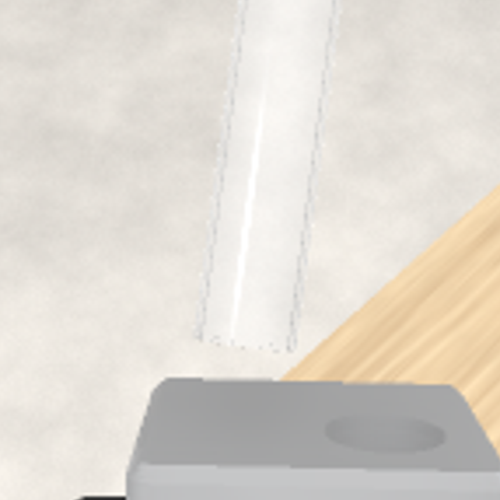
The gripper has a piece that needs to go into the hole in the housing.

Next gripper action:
Tilt the piece's tail end 5° left and 11° towards the camera, pivoting on its tip. Move the piece 13.5 mm right and 5.2 mm towards the camera. Then slide it straight in.

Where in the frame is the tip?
(244, 344)

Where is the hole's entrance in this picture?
(384, 432)

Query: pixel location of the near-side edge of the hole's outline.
(387, 453)

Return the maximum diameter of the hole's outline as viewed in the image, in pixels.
123

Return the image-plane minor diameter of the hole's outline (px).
38

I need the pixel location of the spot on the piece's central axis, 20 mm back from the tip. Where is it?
(271, 139)

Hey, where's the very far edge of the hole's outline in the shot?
(381, 414)

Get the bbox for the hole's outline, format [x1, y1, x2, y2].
[323, 414, 446, 453]

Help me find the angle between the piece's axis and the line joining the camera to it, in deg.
87

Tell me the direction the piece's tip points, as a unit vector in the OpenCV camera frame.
[-0.13, 0.99, -0.04]

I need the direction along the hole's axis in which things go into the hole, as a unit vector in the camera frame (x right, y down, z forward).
[-0.03, 0.99, 0.15]

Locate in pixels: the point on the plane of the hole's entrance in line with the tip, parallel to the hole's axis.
(242, 409)

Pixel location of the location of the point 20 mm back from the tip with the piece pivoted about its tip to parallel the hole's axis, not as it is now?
(249, 137)
